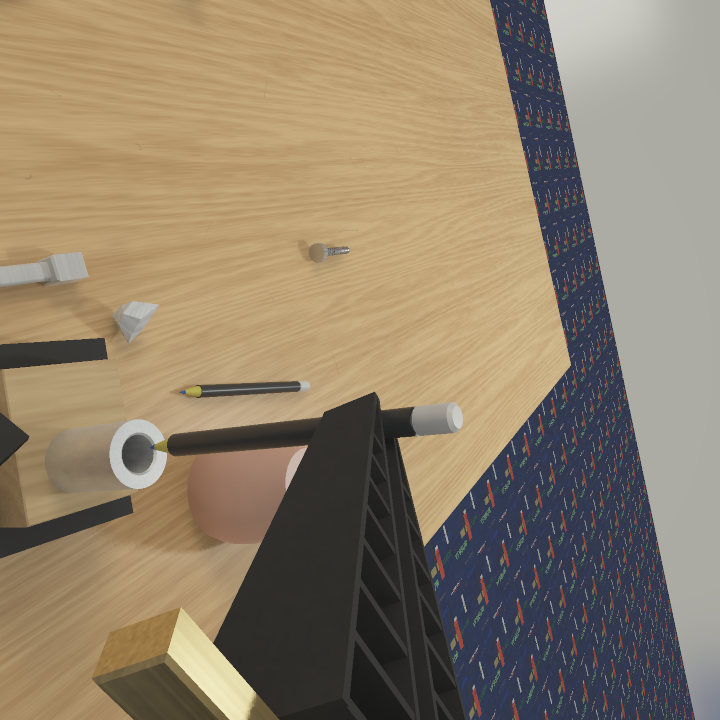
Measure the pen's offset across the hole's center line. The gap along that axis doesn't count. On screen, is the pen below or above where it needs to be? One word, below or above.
above
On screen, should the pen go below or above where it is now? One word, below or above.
below
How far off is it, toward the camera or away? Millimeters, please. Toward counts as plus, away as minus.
+3 mm
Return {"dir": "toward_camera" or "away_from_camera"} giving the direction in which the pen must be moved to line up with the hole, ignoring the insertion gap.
{"dir": "away_from_camera"}
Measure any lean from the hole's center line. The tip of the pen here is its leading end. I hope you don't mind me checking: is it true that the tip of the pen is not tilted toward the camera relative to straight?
Yes
